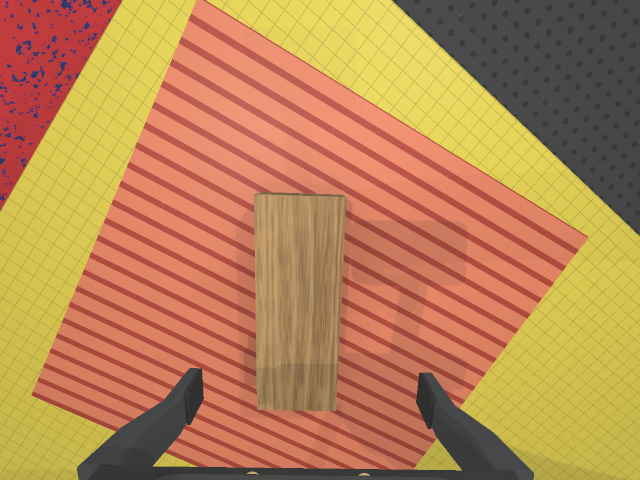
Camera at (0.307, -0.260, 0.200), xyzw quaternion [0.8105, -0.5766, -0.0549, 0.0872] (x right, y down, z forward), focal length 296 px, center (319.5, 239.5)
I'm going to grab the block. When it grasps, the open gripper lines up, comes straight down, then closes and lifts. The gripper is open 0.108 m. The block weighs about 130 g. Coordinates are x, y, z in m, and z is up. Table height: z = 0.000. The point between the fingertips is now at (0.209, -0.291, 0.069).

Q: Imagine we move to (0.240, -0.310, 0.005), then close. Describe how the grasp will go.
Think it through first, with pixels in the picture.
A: Open fingertips: (274, 291) and (428, 294)
Their height above the table: 0.005 m
Way in: a finger hits the block at (269, 316).
Answer: A finger hits the block on the way in.

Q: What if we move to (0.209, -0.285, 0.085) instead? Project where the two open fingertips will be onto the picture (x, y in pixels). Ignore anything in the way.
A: (176, 403) and (415, 407)

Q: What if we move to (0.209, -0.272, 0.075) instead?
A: (159, 379) and (384, 383)

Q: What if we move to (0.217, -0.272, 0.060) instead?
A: (177, 348) and (384, 352)

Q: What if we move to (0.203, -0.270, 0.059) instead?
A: (168, 369) and (370, 373)
